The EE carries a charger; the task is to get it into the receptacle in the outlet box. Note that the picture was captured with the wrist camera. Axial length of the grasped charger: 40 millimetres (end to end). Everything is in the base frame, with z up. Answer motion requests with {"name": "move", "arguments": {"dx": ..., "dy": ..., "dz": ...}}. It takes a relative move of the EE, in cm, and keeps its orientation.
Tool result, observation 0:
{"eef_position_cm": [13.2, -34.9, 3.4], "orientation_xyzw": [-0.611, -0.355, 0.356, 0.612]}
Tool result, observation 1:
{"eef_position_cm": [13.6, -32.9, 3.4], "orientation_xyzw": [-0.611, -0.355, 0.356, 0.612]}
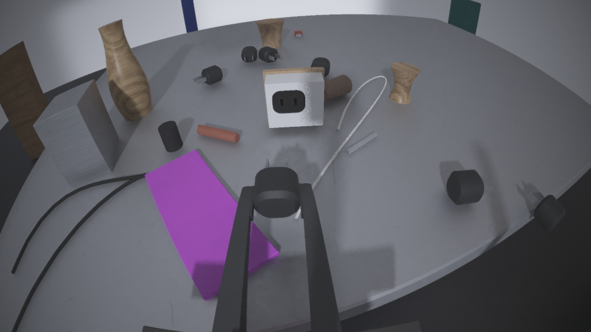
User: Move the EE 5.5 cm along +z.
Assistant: {"name": "move", "arguments": {"dx": 0.0, "dy": 0.0, "dz": 5.5}}
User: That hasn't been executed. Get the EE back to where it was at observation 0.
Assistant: {"name": "move", "arguments": {"dx": -0.4, "dy": -2.0, "dz": 0.0}}
